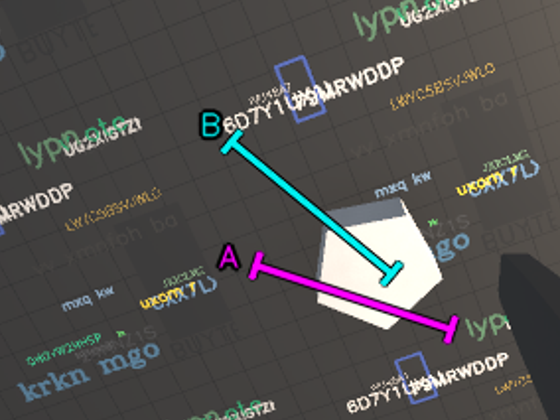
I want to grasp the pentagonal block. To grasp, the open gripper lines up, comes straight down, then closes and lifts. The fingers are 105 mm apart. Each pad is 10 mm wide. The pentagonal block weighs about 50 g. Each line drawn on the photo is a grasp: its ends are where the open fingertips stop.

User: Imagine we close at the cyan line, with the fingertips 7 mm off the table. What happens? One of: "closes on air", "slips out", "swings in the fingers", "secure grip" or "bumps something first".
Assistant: bumps something first
